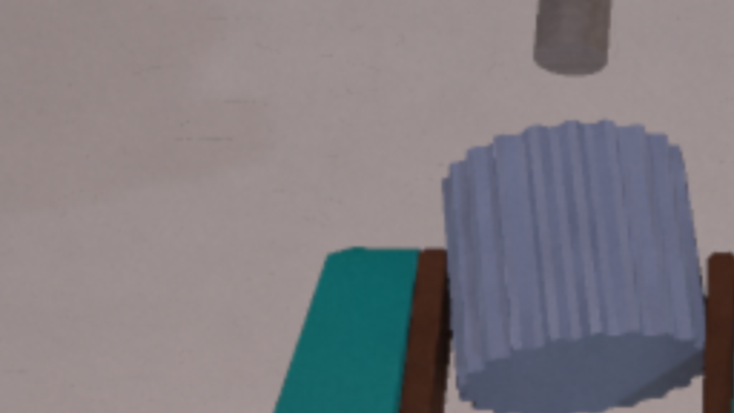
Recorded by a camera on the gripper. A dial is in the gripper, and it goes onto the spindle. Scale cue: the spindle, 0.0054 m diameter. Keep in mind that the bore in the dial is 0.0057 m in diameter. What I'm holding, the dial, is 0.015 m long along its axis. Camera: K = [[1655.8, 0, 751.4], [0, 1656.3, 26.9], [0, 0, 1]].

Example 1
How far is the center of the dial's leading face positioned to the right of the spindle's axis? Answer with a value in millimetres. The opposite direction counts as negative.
0.2
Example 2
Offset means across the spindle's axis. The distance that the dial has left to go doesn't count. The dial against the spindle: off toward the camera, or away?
away
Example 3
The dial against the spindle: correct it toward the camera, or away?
toward the camera
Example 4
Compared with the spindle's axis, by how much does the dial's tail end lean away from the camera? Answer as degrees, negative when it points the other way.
-2
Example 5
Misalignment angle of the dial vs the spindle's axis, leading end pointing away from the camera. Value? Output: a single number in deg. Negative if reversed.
2
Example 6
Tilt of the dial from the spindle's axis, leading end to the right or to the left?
left
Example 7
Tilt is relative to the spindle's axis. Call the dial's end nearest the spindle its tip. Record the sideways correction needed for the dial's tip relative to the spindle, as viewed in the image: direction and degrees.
Right, 10°
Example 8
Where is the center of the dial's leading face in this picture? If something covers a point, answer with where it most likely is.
(564, 174)
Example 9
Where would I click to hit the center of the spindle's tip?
(570, 59)
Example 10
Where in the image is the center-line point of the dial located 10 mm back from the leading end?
(579, 310)
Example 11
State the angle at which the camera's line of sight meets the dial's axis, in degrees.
65
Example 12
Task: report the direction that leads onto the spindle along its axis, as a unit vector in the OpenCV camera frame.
[0.02, -0.88, 0.48]
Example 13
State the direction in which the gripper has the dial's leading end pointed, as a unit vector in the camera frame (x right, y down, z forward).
[-0.16, -0.86, 0.48]
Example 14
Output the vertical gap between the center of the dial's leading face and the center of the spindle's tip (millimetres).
8.6
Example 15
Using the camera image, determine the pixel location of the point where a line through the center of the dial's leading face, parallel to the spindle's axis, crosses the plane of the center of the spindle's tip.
(573, 65)
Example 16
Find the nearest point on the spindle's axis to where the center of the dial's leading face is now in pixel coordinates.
(561, 169)
